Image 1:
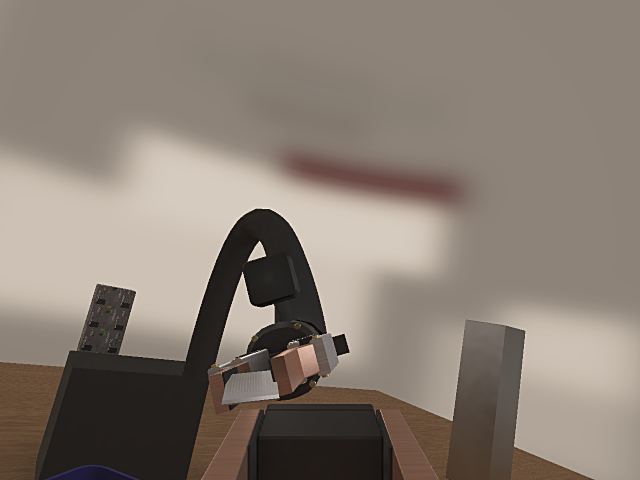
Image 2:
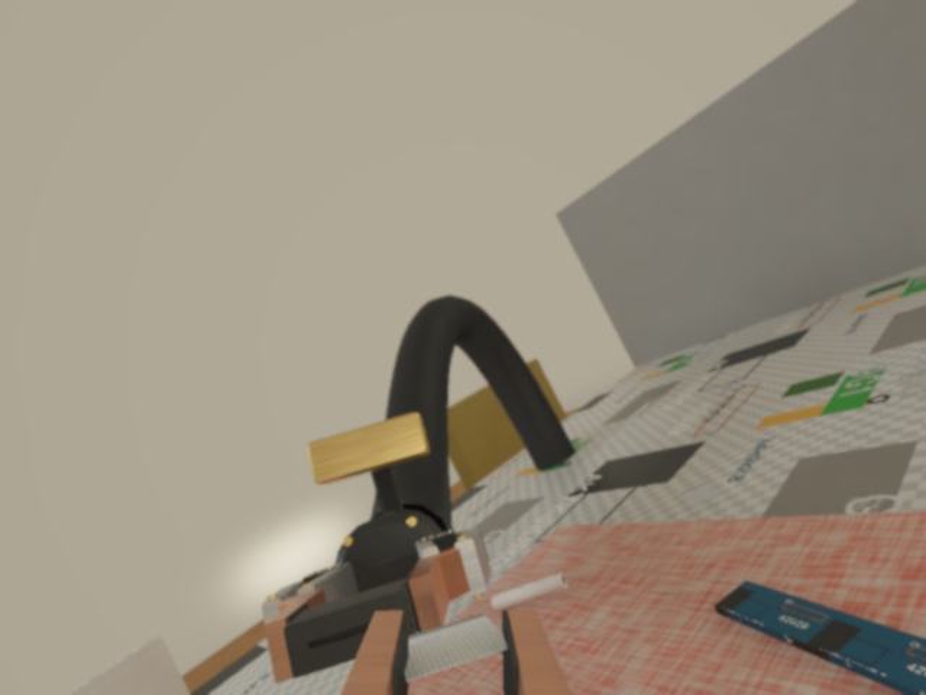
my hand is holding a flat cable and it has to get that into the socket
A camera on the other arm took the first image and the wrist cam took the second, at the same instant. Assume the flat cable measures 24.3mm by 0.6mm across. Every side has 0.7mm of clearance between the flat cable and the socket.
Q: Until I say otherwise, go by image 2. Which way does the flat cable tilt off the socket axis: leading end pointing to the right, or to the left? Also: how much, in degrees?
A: left, 9°

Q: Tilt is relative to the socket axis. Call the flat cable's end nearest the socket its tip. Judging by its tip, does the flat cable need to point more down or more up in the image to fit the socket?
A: up

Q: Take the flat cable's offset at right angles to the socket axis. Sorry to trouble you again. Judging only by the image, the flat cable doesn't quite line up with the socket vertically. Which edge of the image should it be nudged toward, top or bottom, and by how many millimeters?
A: Bottom, 7.0 mm

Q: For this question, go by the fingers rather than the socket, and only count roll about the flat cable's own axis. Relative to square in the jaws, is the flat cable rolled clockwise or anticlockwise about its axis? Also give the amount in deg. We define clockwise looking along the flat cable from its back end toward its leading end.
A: anticlockwise, 14°

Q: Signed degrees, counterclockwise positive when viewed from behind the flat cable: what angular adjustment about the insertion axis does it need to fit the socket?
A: +3

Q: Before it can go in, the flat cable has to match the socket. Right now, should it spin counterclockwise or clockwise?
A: counterclockwise
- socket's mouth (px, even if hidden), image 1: [320, 424]
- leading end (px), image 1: [250, 401]
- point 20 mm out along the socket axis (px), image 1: [320, 401]
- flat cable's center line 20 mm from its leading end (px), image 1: [251, 384]
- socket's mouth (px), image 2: [349, 633]
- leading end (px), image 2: [440, 627]
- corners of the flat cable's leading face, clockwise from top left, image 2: [397, 639], [480, 613], [480, 616], [398, 641]
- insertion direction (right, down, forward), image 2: [-0.01, 0.23, 0.97]
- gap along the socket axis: 22.8 mm
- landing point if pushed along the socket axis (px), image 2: [441, 609]
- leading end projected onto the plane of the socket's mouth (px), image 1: [239, 427]
